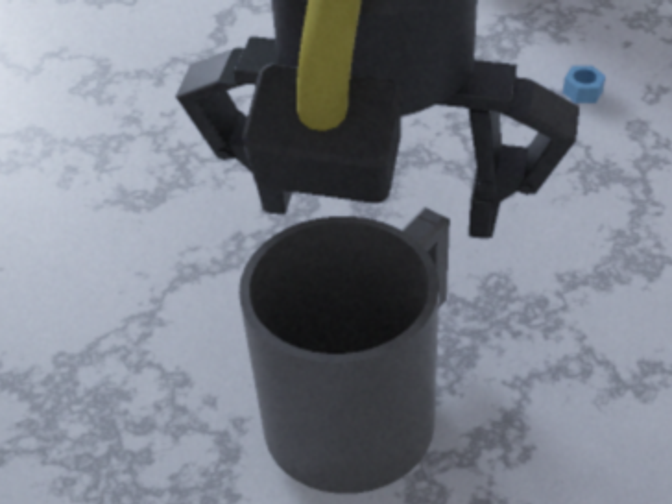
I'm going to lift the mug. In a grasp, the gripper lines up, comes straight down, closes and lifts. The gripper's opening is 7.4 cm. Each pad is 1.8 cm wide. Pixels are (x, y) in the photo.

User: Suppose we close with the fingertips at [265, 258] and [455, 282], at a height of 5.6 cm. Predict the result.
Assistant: It's held firmly, and lifts cleanly.
